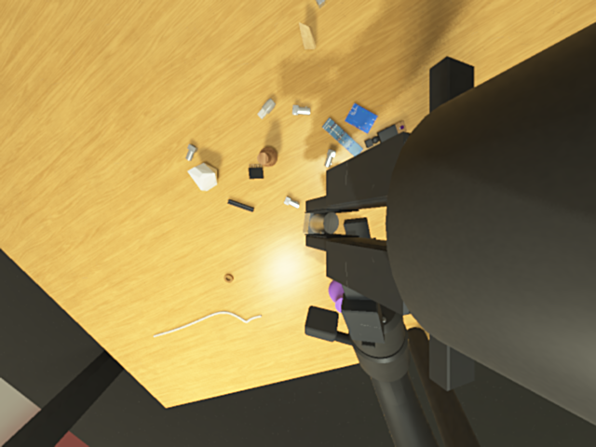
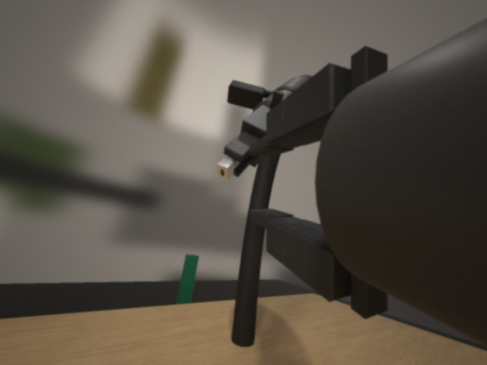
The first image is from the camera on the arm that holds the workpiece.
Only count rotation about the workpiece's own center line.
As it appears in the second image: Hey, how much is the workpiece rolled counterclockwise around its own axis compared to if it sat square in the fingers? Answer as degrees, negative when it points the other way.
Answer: 9
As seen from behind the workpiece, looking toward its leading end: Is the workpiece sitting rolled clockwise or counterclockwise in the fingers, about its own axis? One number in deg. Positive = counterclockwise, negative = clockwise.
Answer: -9
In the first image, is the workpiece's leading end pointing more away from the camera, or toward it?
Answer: Away
